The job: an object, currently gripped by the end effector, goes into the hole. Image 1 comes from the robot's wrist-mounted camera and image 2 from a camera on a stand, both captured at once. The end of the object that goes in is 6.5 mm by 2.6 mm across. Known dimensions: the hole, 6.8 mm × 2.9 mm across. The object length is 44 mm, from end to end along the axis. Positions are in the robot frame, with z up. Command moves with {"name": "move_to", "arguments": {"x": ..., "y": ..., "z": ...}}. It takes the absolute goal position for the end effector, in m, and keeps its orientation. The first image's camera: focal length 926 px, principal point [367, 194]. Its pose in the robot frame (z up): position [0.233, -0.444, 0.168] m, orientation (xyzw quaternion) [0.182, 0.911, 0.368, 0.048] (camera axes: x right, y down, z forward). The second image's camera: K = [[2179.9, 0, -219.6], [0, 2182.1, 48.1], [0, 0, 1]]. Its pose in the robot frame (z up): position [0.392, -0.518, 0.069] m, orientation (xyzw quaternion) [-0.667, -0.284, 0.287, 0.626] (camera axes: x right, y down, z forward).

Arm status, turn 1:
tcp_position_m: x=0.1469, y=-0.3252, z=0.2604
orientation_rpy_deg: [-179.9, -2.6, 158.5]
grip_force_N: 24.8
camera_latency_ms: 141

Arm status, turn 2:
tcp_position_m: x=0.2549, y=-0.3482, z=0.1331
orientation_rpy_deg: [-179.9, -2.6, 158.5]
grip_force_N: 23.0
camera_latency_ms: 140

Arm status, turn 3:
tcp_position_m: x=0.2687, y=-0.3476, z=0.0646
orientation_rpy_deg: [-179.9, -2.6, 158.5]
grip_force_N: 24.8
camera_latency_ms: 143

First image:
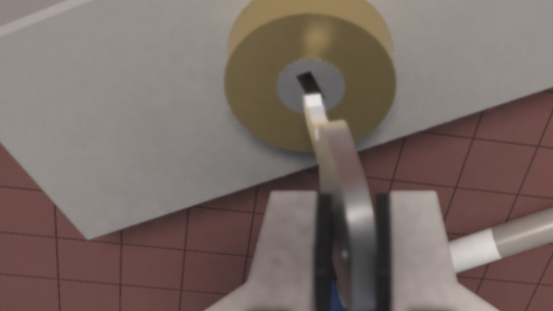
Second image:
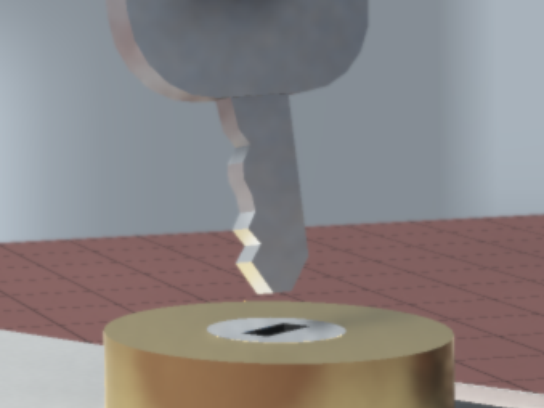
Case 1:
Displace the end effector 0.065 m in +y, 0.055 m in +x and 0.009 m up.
{"name": "move_to", "arguments": {"x": 0.3237, "y": -0.2826, "z": 0.0736}}
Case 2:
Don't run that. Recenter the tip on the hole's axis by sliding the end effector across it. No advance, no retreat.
{"name": "move_to", "arguments": {"x": 0.2687, "y": -0.3475, "z": 0.0646}}
